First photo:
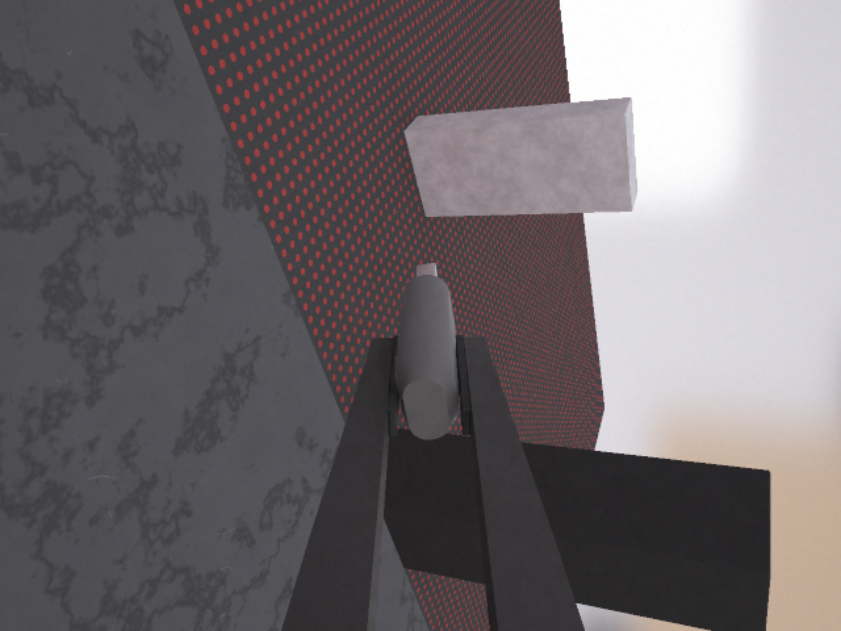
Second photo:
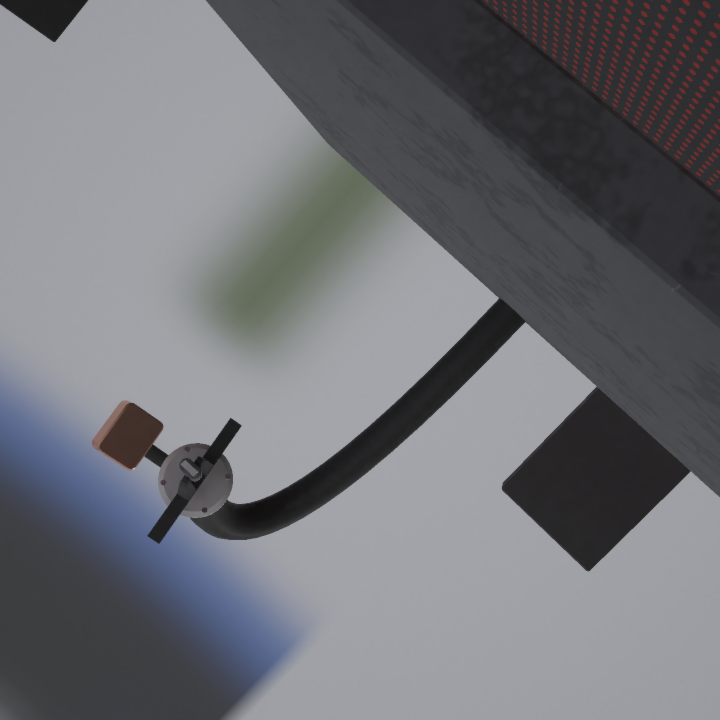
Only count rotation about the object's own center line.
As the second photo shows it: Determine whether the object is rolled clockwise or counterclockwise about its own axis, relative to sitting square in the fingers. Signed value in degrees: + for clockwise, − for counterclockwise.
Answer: +9
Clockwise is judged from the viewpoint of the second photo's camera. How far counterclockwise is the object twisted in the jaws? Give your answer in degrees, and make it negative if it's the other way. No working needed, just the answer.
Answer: -9
